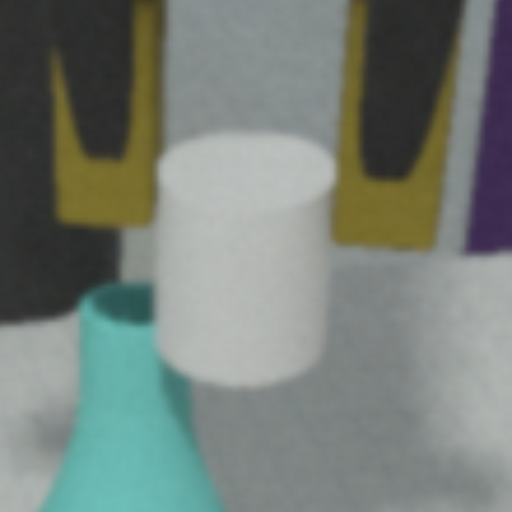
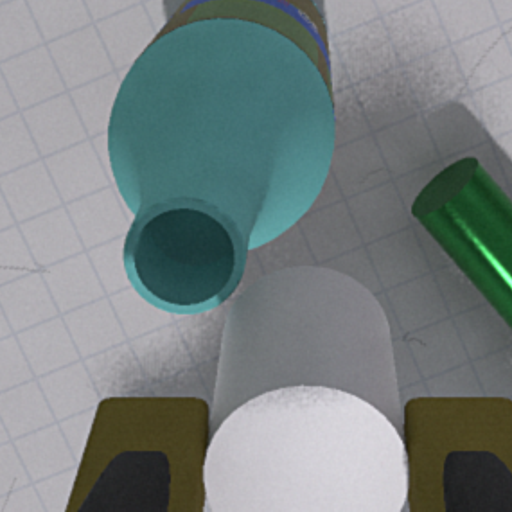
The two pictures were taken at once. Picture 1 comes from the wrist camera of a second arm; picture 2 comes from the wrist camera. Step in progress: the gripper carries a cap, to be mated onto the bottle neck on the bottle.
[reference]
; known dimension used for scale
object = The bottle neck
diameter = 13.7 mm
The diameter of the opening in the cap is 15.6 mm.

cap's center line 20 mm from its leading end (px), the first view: [245, 184]
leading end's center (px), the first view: [238, 341]
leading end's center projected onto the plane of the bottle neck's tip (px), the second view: [306, 336]
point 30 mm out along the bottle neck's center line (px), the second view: [139, 400]
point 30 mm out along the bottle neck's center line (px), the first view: [142, 63]
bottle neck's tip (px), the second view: [184, 257]
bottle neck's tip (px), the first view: [137, 304]
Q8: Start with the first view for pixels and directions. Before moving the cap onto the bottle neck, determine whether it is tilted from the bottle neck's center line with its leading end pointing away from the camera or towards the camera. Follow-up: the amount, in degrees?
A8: away, 5.7°
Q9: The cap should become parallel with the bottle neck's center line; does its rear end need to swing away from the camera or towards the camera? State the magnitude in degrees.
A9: away, 5.7°
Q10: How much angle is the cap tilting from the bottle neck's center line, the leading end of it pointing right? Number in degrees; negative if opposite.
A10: 0.7
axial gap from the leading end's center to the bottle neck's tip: 1.0 mm
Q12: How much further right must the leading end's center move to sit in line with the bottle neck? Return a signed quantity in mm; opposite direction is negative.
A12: -11.8
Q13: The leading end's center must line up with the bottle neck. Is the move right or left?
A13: left
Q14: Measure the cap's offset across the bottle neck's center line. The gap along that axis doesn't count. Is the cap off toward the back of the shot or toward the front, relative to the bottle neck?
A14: Toward the front
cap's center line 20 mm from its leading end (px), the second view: [306, 463]
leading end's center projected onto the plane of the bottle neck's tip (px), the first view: [238, 350]
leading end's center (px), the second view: [306, 340]
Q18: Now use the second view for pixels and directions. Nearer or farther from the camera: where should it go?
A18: nearer
